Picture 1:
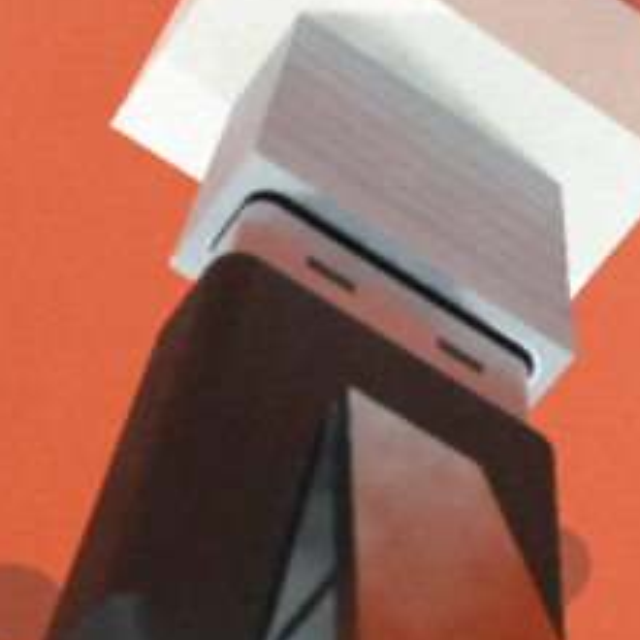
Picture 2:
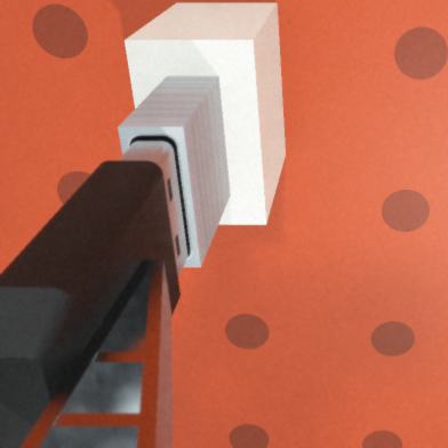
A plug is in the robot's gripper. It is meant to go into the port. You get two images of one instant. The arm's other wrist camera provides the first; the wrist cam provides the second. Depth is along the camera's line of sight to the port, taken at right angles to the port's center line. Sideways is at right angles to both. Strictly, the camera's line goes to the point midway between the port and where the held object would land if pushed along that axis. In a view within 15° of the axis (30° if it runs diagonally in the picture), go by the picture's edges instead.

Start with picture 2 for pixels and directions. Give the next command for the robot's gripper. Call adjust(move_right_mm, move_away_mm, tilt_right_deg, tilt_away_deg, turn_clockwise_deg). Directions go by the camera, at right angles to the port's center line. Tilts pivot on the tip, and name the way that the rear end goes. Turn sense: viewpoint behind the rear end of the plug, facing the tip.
adjust(-0.2, -0.1, 0, 0, 0)
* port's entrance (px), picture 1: [374, 311]
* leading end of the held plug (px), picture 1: [370, 319]
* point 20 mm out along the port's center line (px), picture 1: [352, 467]
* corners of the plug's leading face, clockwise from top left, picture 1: [255, 190], [538, 369], [478, 440], [198, 268]
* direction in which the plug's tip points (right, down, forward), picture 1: [-0.02, -0.38, 0.92]
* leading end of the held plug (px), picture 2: [160, 204]
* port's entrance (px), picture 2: [161, 200]
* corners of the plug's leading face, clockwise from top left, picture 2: [128, 140], [172, 140], [189, 263], [148, 263]
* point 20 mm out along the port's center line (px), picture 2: [125, 260]
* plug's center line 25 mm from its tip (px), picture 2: [111, 283]
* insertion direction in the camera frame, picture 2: [0.00, -0.42, 0.91]
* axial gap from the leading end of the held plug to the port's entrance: 1.2 mm
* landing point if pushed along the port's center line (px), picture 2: [162, 201]
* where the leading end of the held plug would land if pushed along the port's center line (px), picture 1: [371, 311]
